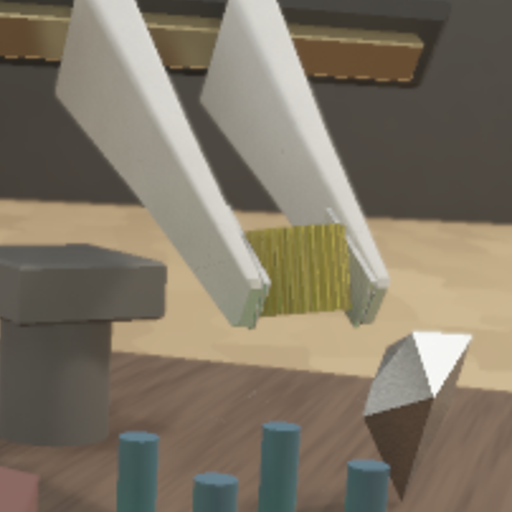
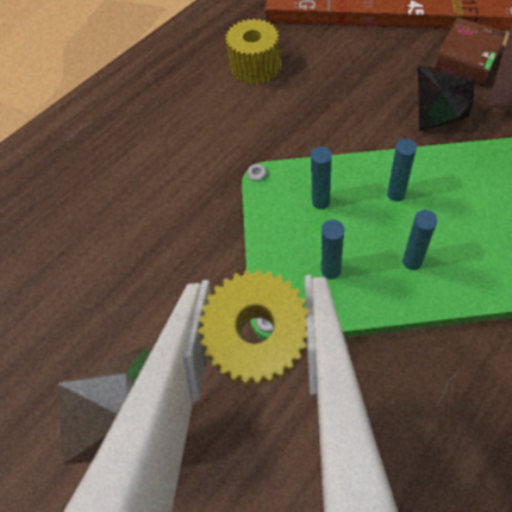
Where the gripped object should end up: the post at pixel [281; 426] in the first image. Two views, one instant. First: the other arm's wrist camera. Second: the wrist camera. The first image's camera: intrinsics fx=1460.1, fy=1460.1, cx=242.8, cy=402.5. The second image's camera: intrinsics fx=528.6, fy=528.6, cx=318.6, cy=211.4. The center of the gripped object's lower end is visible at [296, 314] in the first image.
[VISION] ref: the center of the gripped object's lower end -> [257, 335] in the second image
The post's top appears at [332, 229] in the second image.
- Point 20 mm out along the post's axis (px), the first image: [289, 308]
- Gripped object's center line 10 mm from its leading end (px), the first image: [292, 262]
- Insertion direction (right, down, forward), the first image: [-0.05, 0.98, 0.21]
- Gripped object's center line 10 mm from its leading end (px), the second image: [256, 328]
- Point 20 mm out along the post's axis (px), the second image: [334, 187]
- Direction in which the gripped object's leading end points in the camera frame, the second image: [-0.07, 0.36, 0.93]
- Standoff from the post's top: 13.2 mm
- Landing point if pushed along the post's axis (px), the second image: [263, 353]
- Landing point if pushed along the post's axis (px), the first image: [292, 382]
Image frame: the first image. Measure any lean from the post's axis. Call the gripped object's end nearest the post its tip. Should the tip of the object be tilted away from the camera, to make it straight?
Yes
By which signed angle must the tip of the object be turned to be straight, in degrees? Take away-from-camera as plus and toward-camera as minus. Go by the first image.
+9°
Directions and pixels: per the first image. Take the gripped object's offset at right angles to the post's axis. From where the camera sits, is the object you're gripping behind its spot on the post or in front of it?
Behind
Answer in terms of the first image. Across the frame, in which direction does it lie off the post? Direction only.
right
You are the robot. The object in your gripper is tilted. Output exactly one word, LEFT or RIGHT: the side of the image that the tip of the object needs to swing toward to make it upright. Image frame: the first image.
LEFT
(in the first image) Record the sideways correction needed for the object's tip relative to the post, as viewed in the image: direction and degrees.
Left, 8°
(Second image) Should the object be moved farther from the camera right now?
Yes
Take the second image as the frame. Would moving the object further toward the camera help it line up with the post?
No
